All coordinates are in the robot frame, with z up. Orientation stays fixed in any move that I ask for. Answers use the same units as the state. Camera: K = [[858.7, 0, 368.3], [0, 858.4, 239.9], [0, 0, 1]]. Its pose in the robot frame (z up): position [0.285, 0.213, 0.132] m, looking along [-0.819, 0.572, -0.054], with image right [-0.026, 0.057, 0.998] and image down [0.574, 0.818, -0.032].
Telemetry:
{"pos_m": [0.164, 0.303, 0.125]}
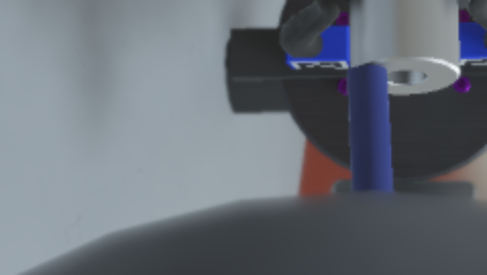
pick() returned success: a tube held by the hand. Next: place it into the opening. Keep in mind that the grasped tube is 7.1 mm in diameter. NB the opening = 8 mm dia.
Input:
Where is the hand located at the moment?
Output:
[0.164, 0.303, 0.125]

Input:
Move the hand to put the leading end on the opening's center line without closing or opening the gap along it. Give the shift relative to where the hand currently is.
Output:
[-0.004, 0.004, 0.007]

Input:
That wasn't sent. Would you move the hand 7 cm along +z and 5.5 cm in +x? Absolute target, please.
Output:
[0.219, 0.303, 0.195]
